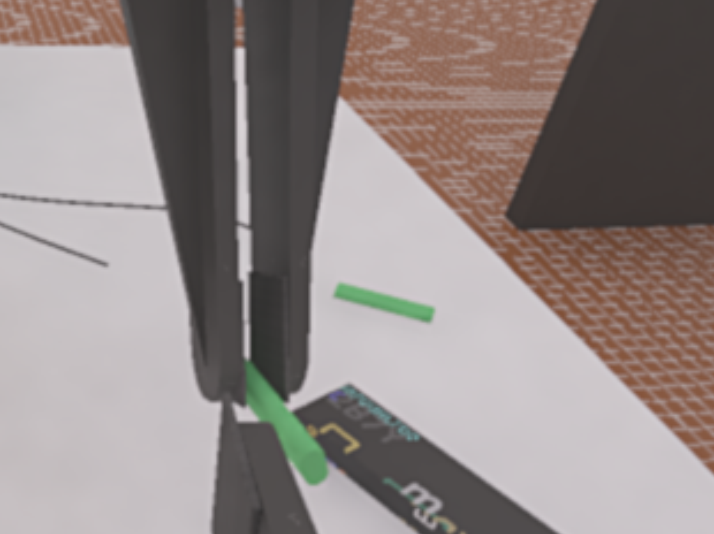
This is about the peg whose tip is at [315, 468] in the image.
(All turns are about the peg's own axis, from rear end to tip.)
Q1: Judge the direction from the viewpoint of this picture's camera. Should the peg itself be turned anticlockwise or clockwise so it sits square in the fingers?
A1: clockwise
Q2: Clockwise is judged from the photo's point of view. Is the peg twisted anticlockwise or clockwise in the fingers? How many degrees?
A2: 23.1° anticlockwise
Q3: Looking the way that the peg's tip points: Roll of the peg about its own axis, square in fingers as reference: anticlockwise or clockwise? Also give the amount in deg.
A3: 23.1° clockwise
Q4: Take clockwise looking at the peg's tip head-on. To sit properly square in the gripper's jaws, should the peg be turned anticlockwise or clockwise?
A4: clockwise
